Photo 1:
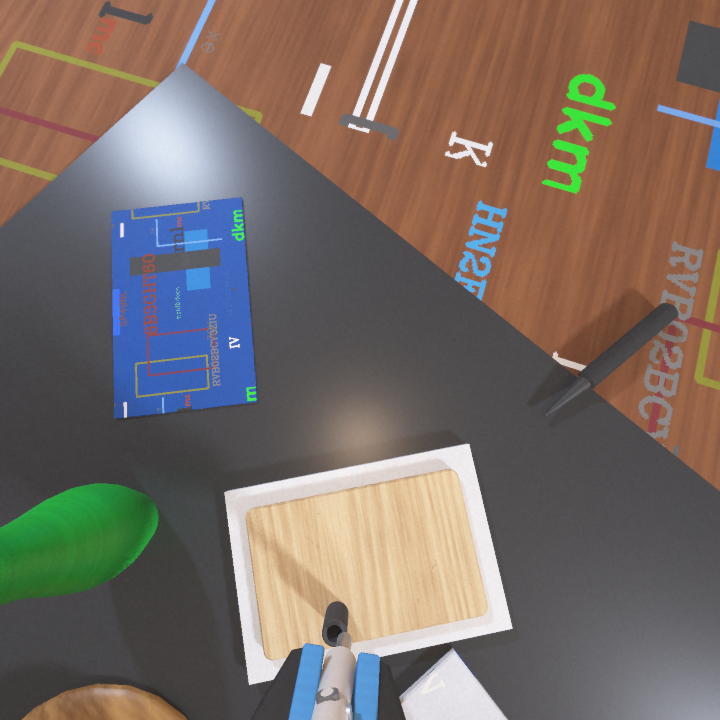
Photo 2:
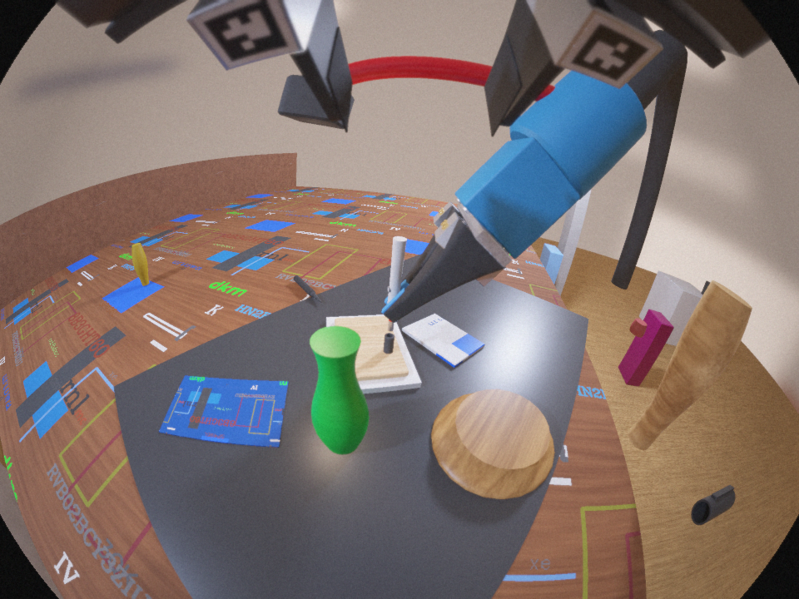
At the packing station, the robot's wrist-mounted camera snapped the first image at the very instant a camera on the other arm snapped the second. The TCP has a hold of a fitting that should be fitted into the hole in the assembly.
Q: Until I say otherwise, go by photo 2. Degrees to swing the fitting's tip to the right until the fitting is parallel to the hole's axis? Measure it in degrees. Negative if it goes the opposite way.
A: +0.3

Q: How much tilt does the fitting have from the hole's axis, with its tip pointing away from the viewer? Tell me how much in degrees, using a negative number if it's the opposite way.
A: +2.7

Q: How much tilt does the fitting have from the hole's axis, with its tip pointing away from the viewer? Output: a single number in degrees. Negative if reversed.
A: +2.7

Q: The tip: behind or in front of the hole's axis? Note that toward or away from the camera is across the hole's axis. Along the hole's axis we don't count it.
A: Behind

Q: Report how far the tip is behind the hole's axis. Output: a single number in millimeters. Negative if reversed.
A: +3
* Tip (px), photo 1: (344, 639)
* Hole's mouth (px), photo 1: (334, 633)
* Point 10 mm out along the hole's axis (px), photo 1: (332, 650)
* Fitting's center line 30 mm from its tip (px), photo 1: (333, 702)
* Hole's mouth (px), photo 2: (389, 335)
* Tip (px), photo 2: (390, 329)
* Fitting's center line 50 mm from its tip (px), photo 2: (396, 268)
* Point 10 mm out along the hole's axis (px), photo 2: (390, 324)
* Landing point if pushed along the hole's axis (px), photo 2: (390, 333)
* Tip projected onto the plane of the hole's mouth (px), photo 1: (344, 635)
